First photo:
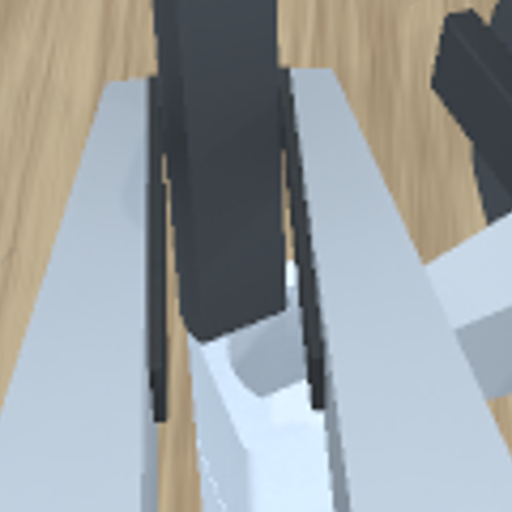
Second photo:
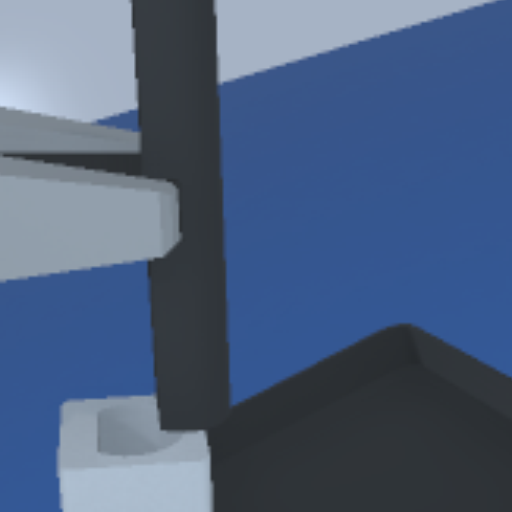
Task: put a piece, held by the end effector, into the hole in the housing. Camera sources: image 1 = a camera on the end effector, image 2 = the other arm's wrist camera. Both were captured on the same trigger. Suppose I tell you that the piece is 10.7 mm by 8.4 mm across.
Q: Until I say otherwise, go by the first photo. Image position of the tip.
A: x=232, y=301
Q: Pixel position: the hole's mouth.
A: x=290, y=343
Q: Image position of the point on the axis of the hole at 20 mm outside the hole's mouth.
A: x=286, y=198
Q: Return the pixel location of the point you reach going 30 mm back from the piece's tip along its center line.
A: x=219, y=78
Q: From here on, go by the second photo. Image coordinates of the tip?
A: x=184, y=409
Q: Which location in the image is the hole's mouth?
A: x=131, y=428
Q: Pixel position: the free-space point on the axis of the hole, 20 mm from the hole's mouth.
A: x=119, y=260
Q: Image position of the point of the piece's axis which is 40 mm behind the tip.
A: x=165, y=60
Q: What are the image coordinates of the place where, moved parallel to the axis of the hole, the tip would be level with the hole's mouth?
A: x=184, y=411
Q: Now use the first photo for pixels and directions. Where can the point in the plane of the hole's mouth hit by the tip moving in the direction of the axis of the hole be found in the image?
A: x=232, y=302
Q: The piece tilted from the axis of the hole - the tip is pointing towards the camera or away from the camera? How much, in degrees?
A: 0.0°
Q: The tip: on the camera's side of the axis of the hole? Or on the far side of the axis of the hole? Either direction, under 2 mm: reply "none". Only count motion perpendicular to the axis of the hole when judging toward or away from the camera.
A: Far side
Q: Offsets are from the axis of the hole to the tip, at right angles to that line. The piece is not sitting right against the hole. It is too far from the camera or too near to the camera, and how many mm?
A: Too far from the camera, by 5 mm.
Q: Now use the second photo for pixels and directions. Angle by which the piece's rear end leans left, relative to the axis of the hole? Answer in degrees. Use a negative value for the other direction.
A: 0.0
